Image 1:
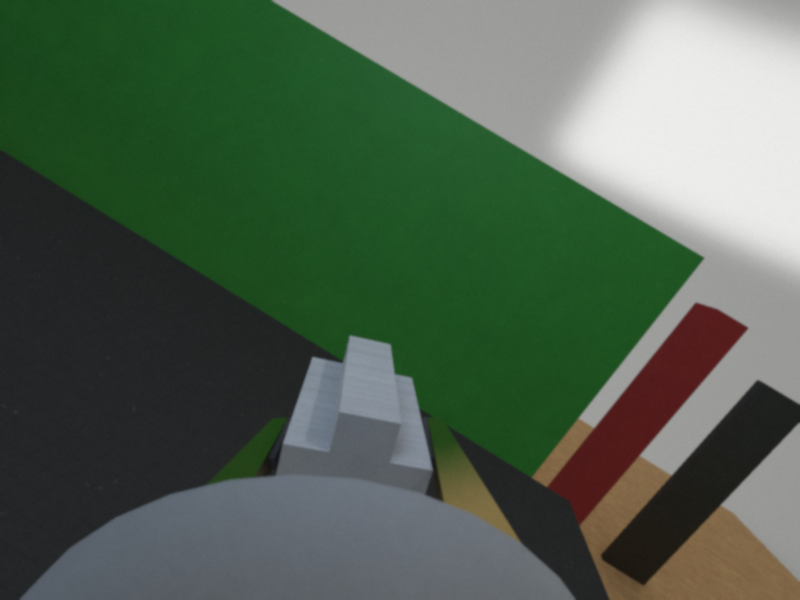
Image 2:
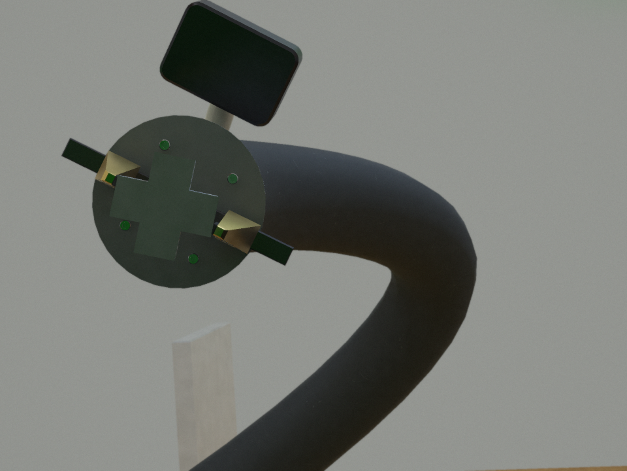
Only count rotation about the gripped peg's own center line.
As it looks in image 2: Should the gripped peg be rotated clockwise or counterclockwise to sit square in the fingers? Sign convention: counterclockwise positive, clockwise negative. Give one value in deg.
-14.3

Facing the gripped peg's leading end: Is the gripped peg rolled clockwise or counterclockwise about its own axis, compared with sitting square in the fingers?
counterclockwise

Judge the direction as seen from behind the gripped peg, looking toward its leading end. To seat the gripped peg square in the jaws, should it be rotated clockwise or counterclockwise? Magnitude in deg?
counterclockwise, 14.3 deg

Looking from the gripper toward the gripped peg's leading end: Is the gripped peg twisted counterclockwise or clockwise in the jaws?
clockwise

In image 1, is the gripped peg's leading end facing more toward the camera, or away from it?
away
